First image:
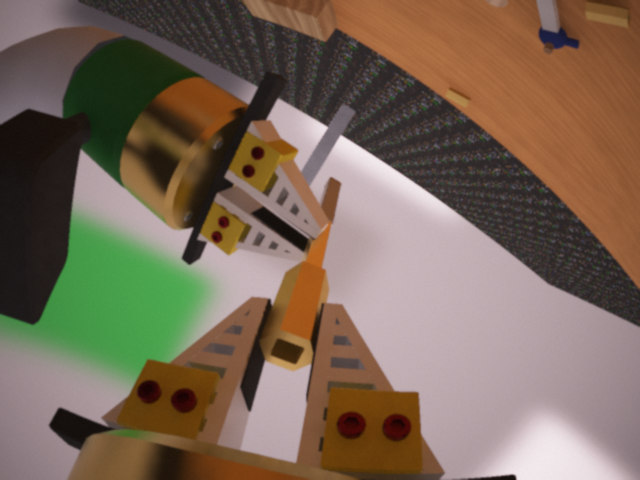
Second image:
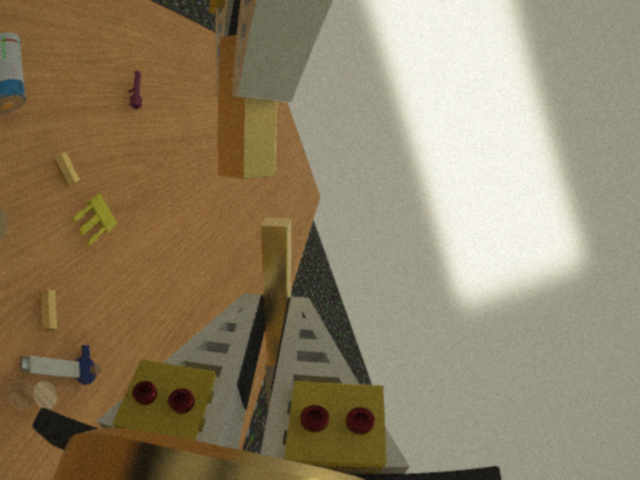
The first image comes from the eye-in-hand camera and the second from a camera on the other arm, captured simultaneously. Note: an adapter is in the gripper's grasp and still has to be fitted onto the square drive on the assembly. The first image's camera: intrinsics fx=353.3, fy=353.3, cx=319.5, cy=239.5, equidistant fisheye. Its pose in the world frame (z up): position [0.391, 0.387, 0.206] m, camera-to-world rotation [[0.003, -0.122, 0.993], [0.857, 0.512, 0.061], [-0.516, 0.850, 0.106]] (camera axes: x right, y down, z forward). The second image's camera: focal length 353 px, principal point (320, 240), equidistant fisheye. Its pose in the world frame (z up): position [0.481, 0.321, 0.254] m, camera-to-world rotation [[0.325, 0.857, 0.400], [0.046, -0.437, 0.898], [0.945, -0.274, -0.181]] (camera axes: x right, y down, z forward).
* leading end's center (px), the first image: (307, 280)
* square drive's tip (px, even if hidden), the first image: (308, 275)
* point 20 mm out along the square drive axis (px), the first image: (298, 313)
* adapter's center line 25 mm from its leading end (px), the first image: (291, 337)
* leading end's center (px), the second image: (247, 172)
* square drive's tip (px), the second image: (276, 221)
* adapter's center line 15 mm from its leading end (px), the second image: (248, 105)
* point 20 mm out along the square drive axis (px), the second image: (276, 136)
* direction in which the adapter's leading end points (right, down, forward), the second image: [-0.05, 0.93, 0.37]
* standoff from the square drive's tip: 11.8 mm
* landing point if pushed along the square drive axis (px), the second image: (248, 222)
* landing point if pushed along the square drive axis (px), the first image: (313, 260)

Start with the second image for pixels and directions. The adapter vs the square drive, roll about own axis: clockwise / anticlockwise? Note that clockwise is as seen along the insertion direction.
anticlockwise

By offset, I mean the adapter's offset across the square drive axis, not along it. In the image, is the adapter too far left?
Yes

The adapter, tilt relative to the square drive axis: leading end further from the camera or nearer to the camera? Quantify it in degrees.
further, 1°
